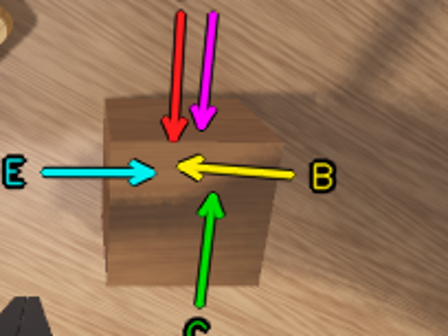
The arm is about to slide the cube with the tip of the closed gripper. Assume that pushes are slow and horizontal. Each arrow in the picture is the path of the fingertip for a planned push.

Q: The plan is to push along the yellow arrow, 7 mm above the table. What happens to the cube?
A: It slides along with almost no turn.
